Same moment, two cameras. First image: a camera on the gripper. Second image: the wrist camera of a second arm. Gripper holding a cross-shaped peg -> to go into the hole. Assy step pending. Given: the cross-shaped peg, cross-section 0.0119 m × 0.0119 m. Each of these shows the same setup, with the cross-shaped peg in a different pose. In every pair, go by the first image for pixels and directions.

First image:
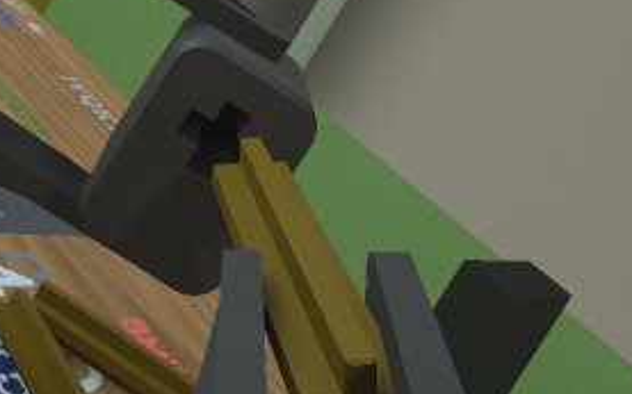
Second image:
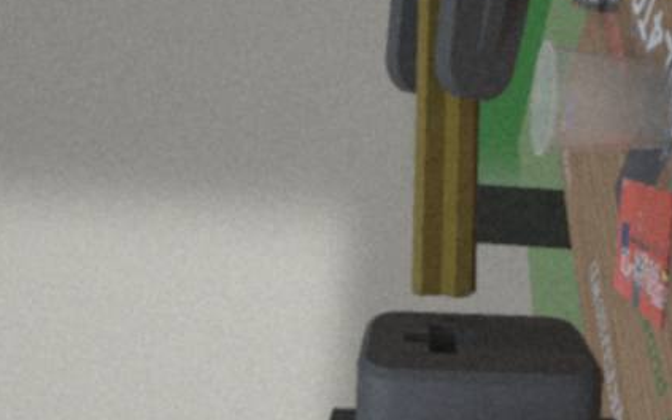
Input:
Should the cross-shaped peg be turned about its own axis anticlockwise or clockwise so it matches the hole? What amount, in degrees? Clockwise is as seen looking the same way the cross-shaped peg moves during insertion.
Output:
32° clockwise
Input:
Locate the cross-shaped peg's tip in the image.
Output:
(248, 172)
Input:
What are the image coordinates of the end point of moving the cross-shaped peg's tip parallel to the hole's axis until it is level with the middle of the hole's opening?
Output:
(248, 162)

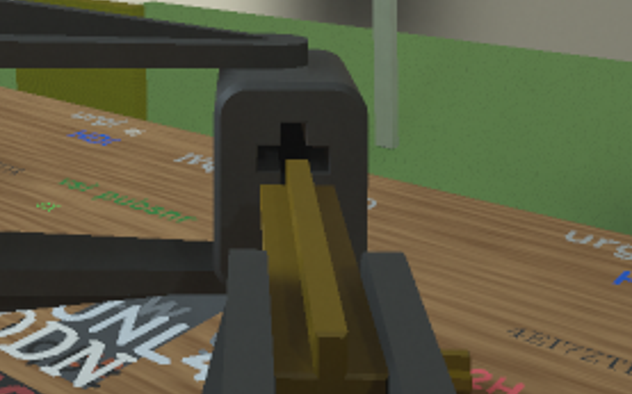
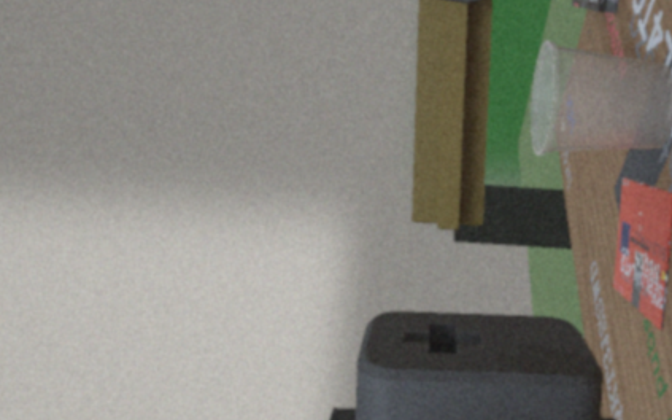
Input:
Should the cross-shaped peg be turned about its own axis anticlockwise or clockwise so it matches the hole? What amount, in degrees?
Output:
0°
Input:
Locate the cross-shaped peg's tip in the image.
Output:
(296, 194)
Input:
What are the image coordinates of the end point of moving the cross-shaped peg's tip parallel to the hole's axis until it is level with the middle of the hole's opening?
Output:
(290, 158)

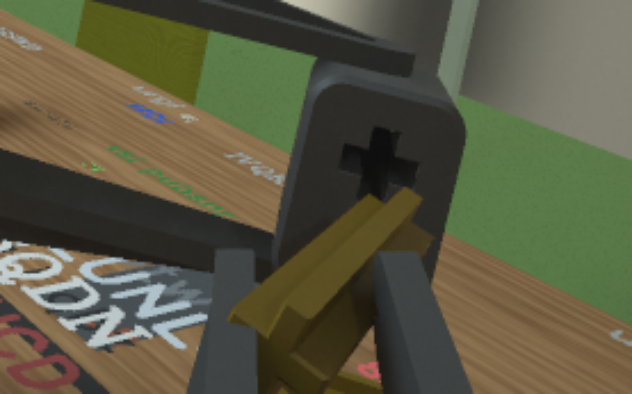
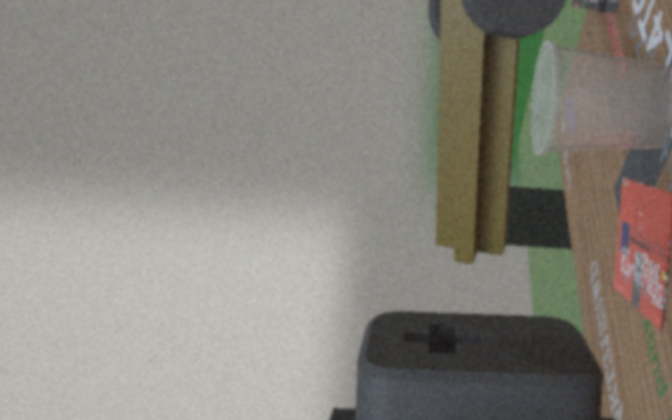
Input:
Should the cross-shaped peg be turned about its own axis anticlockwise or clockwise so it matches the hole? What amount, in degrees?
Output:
15° anticlockwise
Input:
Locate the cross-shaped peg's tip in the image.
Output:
(396, 223)
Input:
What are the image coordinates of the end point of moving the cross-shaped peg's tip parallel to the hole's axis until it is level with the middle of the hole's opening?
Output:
(391, 195)

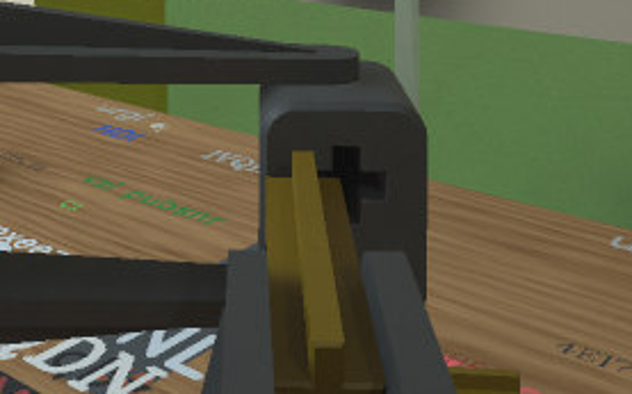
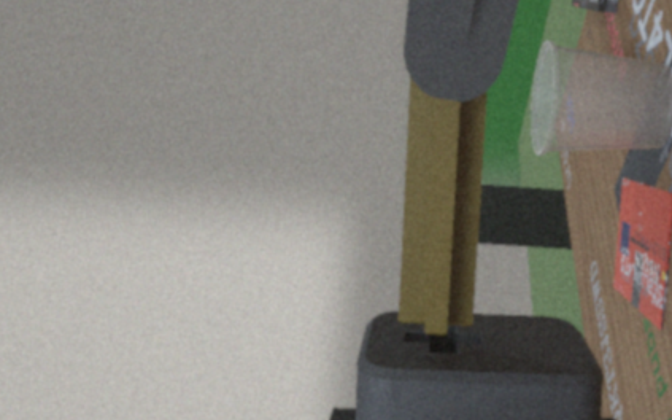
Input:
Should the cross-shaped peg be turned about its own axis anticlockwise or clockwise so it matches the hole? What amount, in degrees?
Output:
0°
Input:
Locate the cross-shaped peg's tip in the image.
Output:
(302, 186)
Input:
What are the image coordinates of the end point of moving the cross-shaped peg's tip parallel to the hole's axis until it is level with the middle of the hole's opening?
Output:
(301, 175)

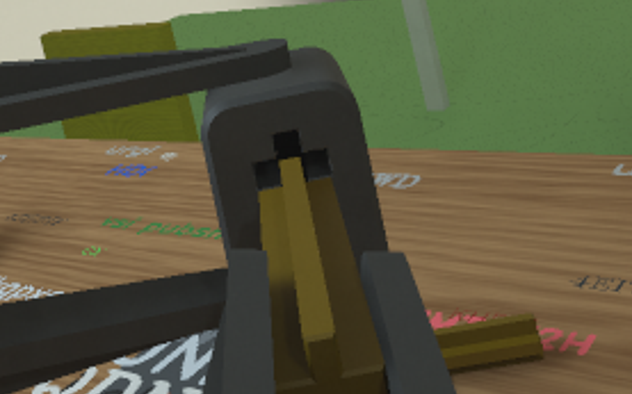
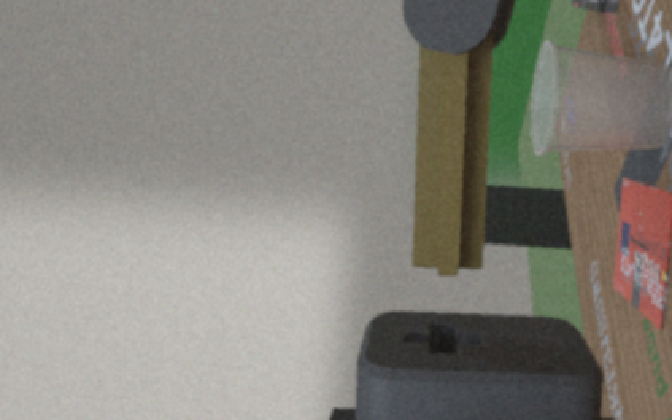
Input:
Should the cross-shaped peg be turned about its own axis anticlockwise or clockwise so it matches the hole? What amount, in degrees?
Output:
0°
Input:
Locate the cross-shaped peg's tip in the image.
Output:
(296, 193)
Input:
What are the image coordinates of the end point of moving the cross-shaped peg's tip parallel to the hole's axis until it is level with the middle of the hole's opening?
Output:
(292, 170)

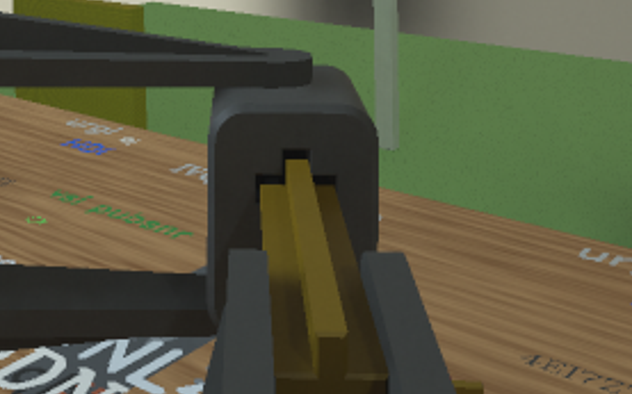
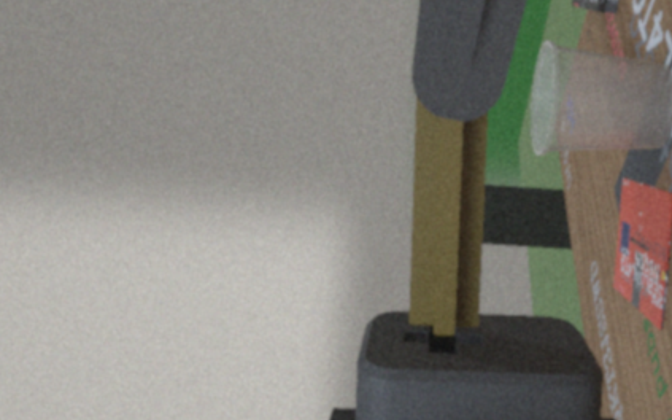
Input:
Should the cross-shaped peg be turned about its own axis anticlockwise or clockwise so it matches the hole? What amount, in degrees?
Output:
0°
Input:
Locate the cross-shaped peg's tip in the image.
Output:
(296, 194)
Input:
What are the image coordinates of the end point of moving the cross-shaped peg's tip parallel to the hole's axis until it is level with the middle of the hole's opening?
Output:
(296, 189)
